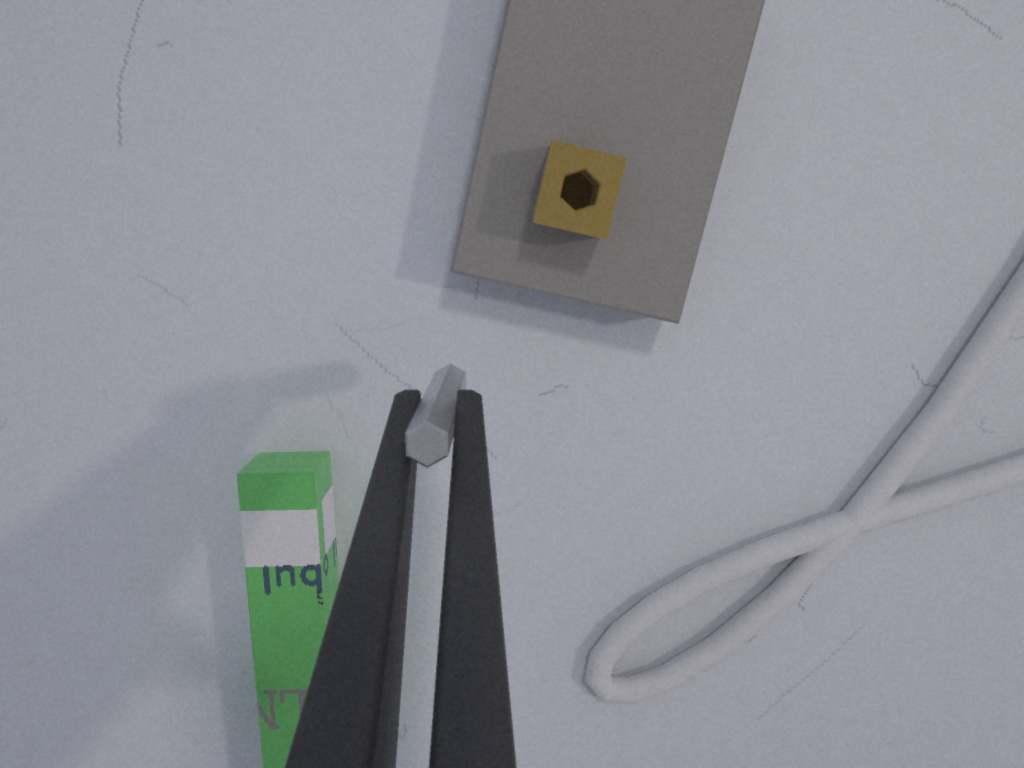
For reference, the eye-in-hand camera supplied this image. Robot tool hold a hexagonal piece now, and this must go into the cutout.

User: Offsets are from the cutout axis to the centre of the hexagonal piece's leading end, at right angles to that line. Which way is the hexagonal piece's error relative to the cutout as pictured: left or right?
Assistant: Left

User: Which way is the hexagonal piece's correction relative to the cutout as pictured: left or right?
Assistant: Right

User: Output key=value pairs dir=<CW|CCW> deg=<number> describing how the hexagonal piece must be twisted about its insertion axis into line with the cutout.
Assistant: dir=CW deg=13

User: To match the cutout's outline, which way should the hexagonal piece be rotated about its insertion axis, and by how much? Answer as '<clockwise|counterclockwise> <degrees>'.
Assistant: clockwise 13

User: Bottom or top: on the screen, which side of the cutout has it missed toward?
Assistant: bottom
